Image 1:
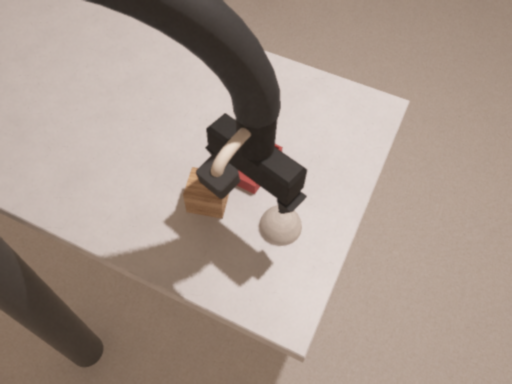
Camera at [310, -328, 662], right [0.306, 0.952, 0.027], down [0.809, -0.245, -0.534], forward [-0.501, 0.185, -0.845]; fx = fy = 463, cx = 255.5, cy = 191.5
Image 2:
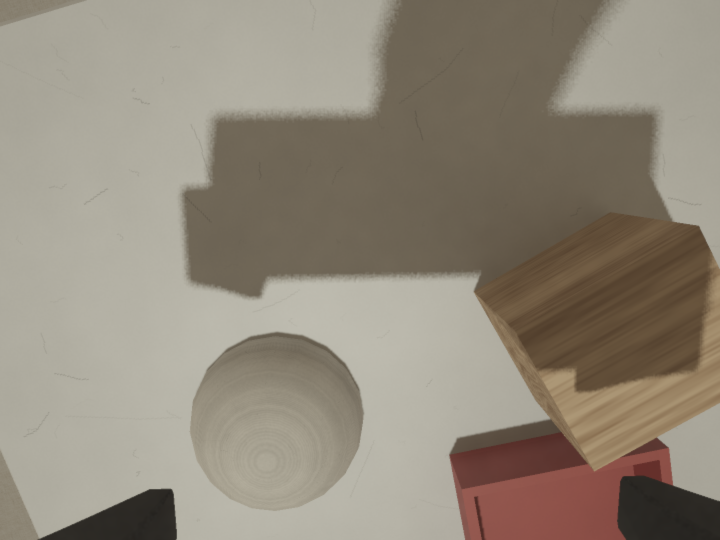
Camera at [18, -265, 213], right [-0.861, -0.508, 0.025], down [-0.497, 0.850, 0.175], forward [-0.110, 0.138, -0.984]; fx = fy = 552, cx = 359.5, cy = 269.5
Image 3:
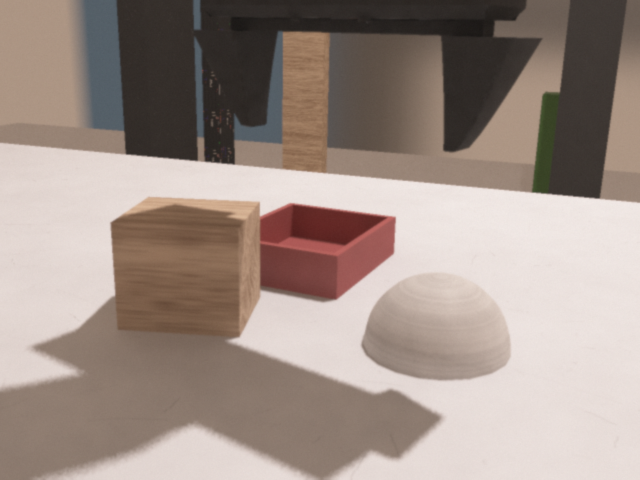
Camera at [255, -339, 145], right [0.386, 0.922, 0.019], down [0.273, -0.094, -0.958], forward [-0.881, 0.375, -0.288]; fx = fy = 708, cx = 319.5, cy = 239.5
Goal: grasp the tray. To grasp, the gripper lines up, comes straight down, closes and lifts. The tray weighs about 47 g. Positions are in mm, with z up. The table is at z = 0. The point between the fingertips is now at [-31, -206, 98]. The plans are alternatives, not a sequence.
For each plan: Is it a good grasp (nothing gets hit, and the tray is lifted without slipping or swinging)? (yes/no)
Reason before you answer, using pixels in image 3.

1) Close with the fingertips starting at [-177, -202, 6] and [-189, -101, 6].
Open fingertips: [255, 243] and [382, 226]
Their height above the table: 6 mm
Way in: a finger hits the tray at [258, 216].
Answer: no

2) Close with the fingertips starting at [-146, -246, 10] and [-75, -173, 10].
Open fingertips: [201, 257] and [361, 282]
Their height above the table: 10 mm
Way in: clear.
The fingers overlap it by 16 mm from their tips.
Width at the pads: 78 mm
Once gripped, the pads press on it head-on.
Weight: about 47 g
Center of mass: [310, 251], 45 mm horizontally from the middle of where it's gripped
The pads can hold that.
Answer: yes

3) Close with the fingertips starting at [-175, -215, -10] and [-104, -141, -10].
Open fingertips: [237, 269] and [385, 291]
Their height above the table: -10 mm
Way in: a finger hits the table at [236, 252].
Answer: no

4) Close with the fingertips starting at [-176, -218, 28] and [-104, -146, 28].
Open fingertips: [231, 213] and [382, 232]
Their height above the table: 28 mm
Way in: clear.
Between the pads: nothing. They close 3 mm short of it.
Answer: no
